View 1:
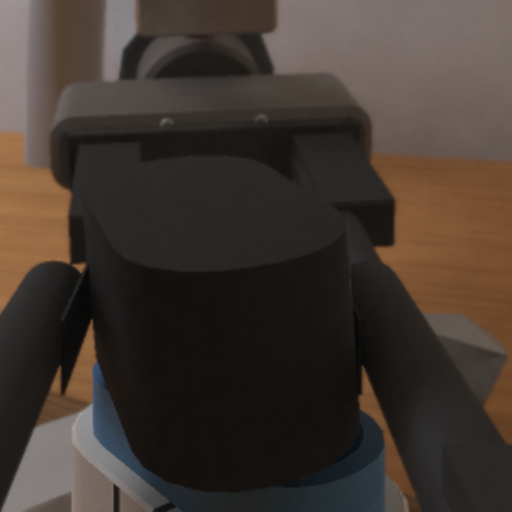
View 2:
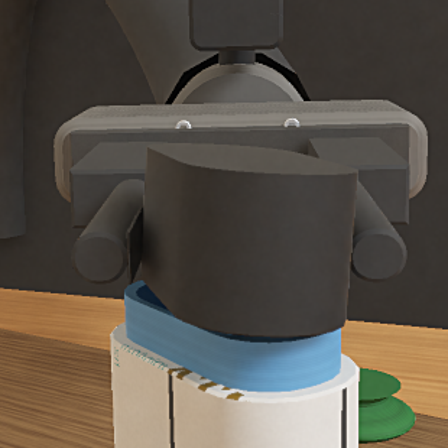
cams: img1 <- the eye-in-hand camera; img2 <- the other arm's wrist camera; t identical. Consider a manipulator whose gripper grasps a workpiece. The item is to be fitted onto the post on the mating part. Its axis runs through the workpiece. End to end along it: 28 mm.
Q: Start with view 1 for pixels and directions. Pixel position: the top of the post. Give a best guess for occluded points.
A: (226, 396)
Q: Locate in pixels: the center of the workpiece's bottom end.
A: (214, 377)
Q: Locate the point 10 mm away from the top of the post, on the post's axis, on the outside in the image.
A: (226, 332)
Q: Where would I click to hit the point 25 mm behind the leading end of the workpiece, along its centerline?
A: (202, 221)
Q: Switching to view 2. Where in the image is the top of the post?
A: (226, 303)
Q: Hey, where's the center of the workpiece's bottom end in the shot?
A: (235, 296)
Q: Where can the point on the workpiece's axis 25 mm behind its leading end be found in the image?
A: (243, 173)
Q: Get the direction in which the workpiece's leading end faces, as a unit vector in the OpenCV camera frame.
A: [-0.05, 0.99, 0.14]
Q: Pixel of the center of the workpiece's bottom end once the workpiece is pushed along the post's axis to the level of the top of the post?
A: (235, 306)
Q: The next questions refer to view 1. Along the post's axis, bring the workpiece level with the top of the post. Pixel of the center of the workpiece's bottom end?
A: (214, 390)
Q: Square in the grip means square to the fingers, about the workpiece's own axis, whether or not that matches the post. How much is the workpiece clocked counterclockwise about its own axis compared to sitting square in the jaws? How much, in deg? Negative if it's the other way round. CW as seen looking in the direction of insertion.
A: +17
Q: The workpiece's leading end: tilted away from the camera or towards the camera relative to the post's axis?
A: Away
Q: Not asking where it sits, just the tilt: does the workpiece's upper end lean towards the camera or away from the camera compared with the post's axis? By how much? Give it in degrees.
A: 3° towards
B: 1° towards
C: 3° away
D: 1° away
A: A
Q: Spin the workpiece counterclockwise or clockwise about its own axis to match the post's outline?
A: Counterclockwise
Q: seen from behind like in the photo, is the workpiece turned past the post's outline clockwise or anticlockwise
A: clockwise
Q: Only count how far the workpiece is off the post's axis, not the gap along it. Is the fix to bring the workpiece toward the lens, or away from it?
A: Toward the lens, 2 mm.
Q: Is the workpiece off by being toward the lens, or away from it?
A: Away from the lens, 2 mm.
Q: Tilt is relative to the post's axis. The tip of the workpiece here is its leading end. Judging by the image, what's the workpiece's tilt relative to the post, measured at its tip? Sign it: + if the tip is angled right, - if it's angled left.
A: 4°
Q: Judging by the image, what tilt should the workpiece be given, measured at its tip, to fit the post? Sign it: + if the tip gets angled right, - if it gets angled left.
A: -4°
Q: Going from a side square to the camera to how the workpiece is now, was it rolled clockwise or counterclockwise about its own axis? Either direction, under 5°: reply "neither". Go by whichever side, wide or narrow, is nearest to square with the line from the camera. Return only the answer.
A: Counterclockwise
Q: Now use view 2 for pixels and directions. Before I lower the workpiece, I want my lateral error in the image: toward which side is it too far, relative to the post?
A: The right.
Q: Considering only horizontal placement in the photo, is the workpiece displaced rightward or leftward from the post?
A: It's displaced rightward.
